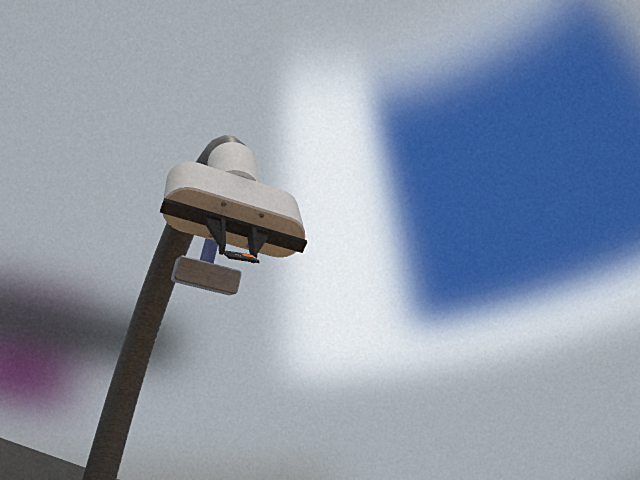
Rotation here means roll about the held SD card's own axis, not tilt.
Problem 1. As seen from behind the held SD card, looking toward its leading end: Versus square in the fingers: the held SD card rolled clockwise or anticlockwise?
Clockwise

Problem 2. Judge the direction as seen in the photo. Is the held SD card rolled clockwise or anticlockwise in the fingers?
Anticlockwise
